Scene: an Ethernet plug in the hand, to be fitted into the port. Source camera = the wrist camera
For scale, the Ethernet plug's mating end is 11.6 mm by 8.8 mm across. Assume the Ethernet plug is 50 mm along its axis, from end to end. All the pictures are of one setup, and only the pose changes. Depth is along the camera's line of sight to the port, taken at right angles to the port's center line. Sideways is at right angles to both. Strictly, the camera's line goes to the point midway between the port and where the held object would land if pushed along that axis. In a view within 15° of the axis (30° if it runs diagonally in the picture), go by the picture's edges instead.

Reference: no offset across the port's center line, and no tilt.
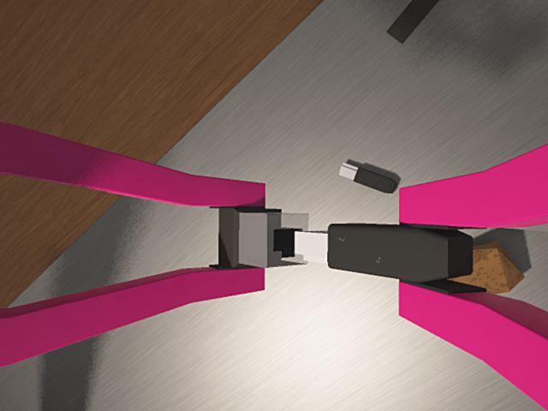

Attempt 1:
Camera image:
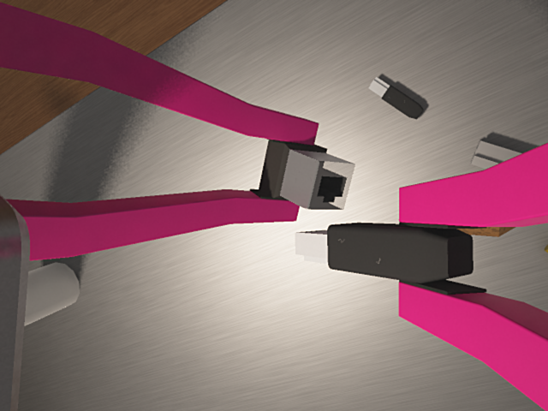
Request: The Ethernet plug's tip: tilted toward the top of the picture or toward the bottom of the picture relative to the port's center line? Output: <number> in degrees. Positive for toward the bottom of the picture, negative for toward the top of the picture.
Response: 18

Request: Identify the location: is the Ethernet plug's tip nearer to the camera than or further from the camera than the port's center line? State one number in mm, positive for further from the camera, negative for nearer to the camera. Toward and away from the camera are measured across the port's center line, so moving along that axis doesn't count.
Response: -12

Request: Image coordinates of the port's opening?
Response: (332, 186)

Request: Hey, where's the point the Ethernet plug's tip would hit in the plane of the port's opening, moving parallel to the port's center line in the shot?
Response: (283, 226)

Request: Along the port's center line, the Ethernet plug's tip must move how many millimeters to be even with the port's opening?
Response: 13 mm

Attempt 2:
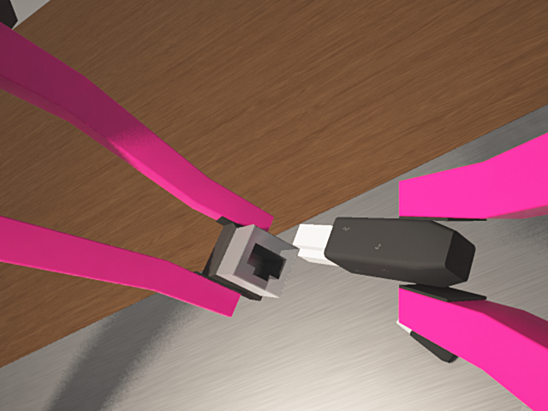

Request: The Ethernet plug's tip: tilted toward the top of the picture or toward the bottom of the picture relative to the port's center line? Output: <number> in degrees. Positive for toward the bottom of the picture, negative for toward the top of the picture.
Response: -8

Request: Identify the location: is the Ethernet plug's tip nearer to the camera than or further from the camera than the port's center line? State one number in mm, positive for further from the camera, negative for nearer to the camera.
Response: 10

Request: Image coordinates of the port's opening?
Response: (267, 261)

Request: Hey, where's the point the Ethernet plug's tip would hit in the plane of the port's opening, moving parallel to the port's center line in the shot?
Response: (295, 243)

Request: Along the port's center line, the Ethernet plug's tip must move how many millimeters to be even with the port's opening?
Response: 9 mm

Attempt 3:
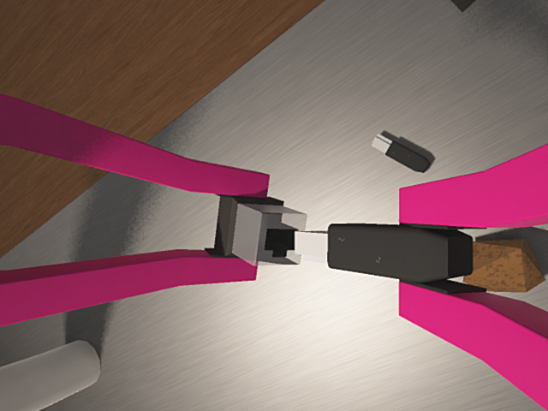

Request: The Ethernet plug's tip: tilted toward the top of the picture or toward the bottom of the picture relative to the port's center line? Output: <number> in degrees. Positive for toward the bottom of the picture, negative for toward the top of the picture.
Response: 11

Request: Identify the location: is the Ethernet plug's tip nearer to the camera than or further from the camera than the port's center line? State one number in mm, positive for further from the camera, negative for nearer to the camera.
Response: 3

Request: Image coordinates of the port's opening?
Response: (281, 239)

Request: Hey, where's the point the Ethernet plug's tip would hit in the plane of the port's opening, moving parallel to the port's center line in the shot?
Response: (292, 234)

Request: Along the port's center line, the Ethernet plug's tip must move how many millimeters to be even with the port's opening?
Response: 9 mm

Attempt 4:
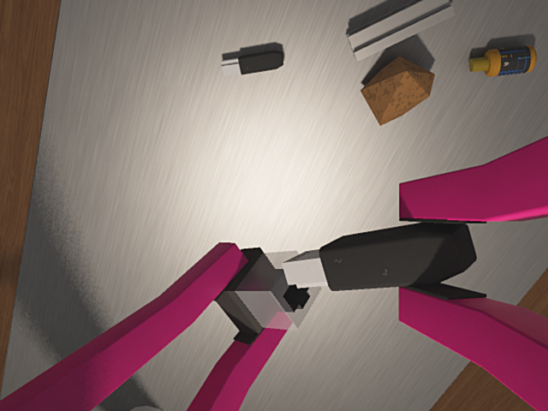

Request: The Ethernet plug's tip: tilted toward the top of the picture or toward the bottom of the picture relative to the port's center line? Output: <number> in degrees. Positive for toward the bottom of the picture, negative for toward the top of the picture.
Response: 3

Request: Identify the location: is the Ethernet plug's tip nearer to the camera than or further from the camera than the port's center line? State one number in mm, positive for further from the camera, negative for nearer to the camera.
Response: -7

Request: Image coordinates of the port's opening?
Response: (297, 289)

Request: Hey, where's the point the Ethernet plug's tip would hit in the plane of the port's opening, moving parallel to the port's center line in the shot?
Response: (282, 268)

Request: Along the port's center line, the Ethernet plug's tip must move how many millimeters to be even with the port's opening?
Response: 6 mm

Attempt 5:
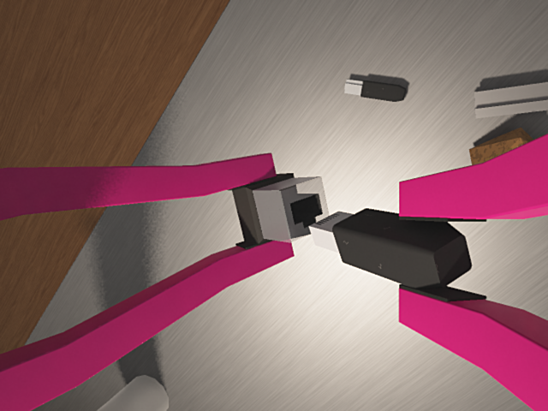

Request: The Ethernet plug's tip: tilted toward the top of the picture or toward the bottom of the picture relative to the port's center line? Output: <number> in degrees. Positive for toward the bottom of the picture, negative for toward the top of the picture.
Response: -5

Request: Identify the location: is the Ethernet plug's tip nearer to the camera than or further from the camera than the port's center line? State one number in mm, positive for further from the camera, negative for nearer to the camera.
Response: 3

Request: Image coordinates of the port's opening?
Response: (306, 208)

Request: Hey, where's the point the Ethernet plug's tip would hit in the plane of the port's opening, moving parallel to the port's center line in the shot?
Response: (313, 226)

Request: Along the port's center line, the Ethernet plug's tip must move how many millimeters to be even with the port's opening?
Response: 6 mm

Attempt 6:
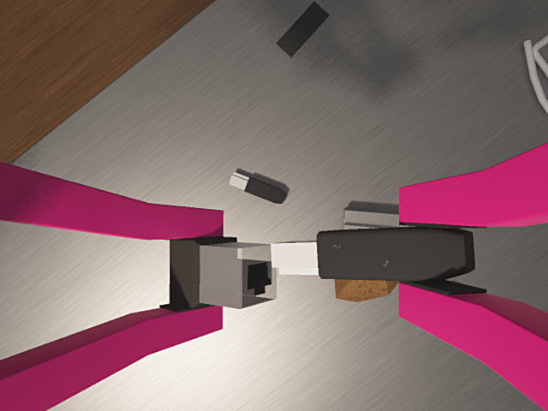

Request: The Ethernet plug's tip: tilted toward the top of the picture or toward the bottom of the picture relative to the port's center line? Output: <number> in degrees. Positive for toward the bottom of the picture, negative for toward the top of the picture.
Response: 4

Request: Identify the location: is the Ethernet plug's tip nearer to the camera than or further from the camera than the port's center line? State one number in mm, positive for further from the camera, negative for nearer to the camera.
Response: -1

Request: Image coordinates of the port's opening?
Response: (260, 275)

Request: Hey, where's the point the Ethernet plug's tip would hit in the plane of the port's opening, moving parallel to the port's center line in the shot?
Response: (259, 252)

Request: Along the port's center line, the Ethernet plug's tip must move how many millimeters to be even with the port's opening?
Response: 8 mm

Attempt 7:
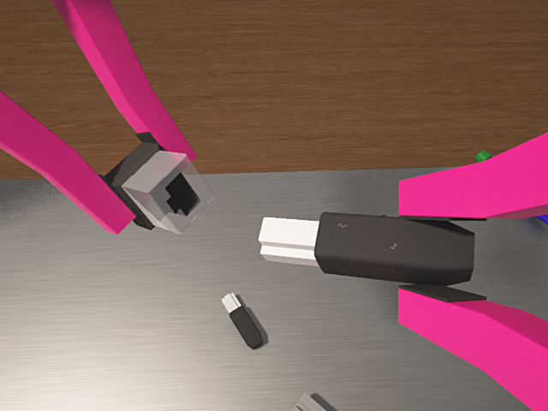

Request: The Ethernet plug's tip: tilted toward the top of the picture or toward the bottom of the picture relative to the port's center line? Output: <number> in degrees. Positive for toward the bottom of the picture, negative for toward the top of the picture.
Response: 9

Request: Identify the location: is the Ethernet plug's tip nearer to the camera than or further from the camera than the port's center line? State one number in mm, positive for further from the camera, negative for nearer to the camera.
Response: 8

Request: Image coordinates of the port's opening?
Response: (183, 194)

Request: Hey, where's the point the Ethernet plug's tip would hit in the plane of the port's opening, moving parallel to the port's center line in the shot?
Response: (198, 217)

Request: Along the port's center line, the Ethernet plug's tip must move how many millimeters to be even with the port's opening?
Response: 32 mm
